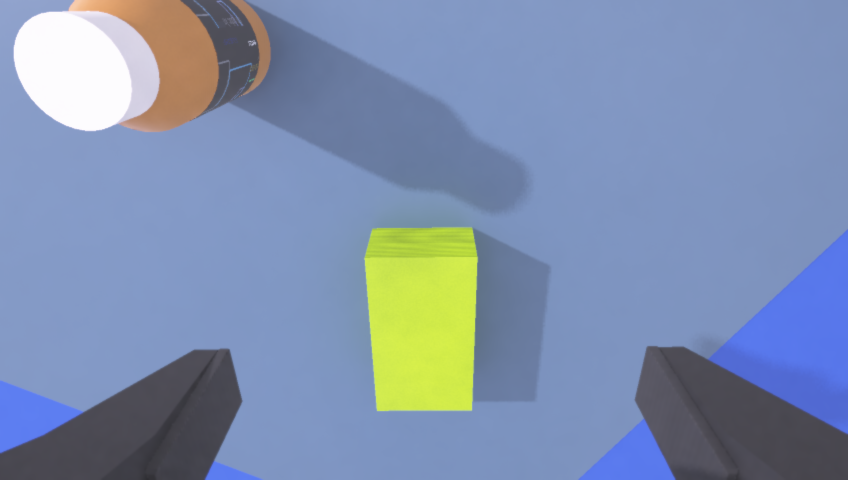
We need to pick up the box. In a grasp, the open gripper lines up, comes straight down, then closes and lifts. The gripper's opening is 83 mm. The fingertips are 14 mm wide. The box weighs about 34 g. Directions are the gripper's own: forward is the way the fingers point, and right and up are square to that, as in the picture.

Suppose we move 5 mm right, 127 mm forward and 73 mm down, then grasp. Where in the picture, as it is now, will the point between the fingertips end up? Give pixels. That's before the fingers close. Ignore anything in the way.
(444, 312)

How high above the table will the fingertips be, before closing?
12 mm

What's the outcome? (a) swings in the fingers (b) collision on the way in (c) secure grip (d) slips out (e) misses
c
